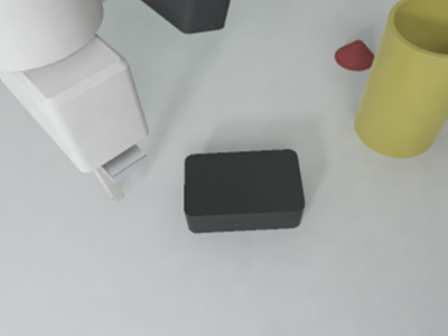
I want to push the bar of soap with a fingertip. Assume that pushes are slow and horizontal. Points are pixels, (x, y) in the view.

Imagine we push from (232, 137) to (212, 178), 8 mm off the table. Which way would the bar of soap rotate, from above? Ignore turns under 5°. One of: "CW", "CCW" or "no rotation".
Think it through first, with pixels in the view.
In the view, it goes mostly down.
The center of mass is at (242, 190).
The push's line passes left of the center of mass.
Pushing down, left of the center of mass, turns it counterclockwise.
Answer: CCW
